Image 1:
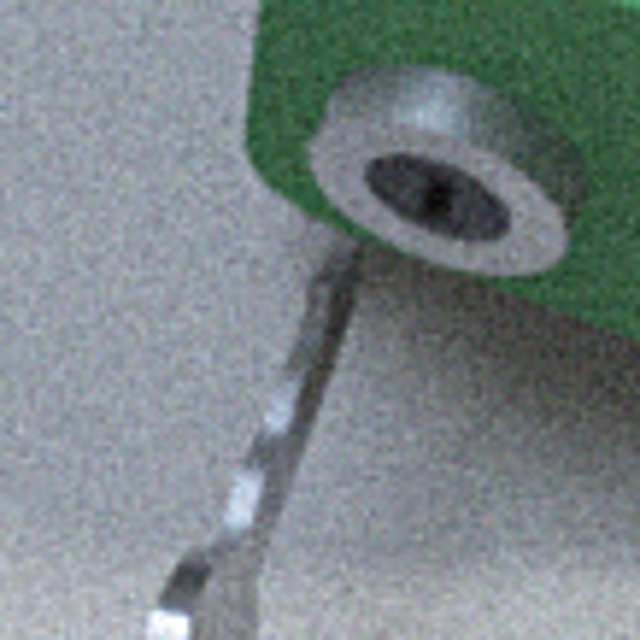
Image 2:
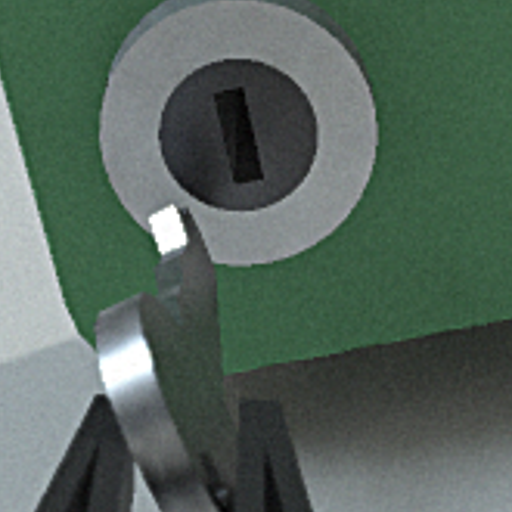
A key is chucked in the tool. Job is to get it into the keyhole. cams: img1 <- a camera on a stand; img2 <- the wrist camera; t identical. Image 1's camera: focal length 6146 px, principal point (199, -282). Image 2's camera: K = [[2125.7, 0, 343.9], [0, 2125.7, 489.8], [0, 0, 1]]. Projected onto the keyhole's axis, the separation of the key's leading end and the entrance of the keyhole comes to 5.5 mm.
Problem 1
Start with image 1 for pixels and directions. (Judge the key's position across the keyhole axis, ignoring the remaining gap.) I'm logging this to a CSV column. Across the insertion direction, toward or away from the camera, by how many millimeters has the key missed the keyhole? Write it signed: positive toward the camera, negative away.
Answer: -6
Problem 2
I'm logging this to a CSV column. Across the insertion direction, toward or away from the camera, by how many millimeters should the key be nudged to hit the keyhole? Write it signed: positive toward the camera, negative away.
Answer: 6
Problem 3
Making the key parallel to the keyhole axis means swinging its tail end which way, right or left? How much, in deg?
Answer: Left, 3°
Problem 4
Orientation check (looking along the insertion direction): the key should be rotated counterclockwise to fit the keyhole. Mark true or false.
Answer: False
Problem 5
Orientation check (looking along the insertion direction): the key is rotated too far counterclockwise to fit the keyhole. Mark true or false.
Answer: True
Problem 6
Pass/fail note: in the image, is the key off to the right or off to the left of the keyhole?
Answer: Off to the left
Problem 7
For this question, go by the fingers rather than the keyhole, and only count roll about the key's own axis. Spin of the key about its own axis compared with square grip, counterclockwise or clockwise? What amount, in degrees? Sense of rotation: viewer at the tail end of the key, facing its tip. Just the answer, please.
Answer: Counterclockwise, 28°
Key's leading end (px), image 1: (348, 248)
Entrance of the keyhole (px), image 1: (437, 198)
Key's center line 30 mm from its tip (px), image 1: (245, 531)
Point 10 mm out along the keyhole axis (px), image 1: (399, 289)
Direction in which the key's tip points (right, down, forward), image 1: [0.32, -0.80, 0.51]
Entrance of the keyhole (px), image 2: (238, 136)
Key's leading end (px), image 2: (181, 223)
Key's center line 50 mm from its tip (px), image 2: (191, 480)
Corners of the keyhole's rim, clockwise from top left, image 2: (212, 92), (243, 86), (264, 179), (234, 185)
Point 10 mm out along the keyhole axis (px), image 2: (237, 174)
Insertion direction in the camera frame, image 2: [-0.03, -0.47, 0.88]
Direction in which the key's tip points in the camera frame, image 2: [-0.08, -0.46, 0.88]
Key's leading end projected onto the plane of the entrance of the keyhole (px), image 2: (183, 202)
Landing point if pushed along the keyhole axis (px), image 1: (369, 199)
